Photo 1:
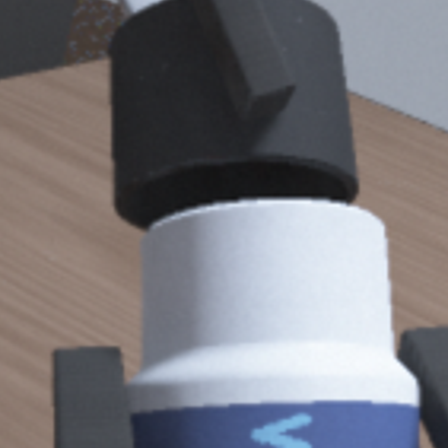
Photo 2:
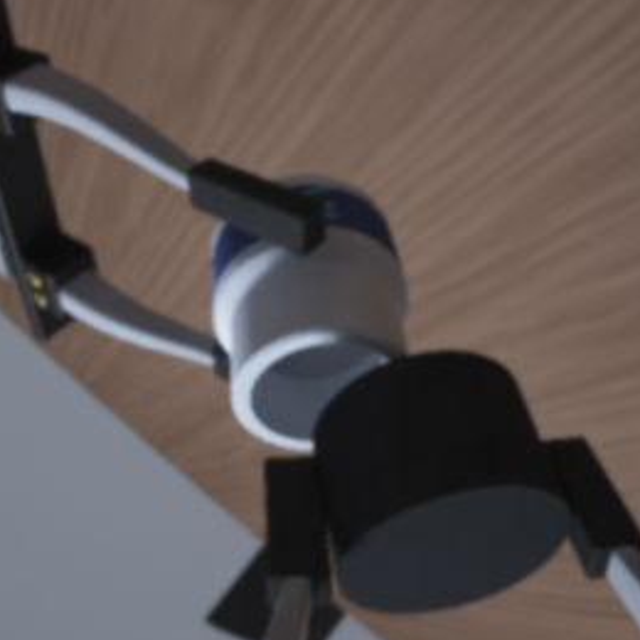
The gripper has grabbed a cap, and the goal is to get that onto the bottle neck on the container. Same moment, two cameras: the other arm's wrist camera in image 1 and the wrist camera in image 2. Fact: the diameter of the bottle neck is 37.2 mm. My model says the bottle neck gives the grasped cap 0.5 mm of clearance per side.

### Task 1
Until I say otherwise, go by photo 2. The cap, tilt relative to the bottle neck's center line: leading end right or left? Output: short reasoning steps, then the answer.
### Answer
Leading end at (418, 425)
20 mm back along its center line: (443, 511)
If it were straight, that would be at (437, 512)
The difference has a component of 5.7 px right
At about 5.54 px/mm, that's 5.7 / 5.54 = 1.0 mm
Its rear end leans asin(1.0 / 20) = 3° that way, so its leading end points left
=> Left
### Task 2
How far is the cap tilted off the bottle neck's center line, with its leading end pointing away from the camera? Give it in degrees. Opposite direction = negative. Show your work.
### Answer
Leading end at (418, 425)
20 mm back along its center line: (443, 511)
If it were straight, that would be at (437, 512)
The difference has a component of 0.1 px towards the camera
At about 2.84 px/mm, that's 0.1 / 2.84 = 0.0 mm
Its rear end leans asin(0.0 / 20) = 0° that way
=> 0
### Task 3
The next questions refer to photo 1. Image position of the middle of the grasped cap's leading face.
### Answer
(236, 203)
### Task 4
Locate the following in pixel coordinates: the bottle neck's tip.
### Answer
(262, 234)
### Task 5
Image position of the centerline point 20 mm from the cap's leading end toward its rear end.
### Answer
(228, 96)
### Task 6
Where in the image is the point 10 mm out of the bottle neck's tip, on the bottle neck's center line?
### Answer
(259, 171)
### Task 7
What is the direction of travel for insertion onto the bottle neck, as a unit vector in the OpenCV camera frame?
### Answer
[-0.03, 0.95, -0.31]
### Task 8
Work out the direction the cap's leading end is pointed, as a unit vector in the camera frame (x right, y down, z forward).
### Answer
[-0.02, 0.93, -0.36]
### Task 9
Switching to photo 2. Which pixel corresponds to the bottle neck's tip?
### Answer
(324, 396)
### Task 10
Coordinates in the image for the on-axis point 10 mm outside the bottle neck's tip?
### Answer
(330, 435)
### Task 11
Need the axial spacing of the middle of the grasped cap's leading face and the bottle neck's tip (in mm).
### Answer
10.2 mm
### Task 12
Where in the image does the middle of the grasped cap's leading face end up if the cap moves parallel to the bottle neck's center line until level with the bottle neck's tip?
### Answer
(409, 386)
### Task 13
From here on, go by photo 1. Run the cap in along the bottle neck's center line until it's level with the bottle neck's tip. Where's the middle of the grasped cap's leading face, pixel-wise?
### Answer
(239, 261)
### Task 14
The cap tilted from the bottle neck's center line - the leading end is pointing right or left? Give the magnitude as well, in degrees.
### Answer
Right, 1 degree
